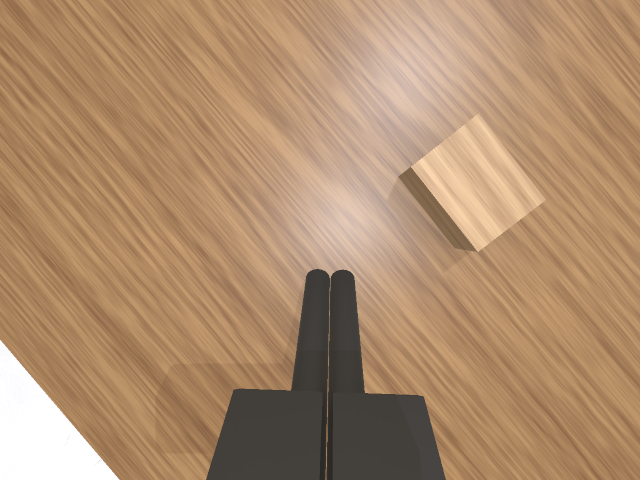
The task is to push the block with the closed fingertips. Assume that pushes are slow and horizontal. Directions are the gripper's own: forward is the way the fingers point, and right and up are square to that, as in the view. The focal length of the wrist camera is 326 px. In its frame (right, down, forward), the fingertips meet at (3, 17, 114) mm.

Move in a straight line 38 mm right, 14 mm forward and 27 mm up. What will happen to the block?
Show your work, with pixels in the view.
The push goes from (329, 289) to (443, 204).
In the view, it goes mostly right.
The center of mass is at (465, 187).
The push's line passes through the center of mass.
Pushing right, through the center of mass, slides it with almost no turn.
Answer: It slides along with almost no turn.
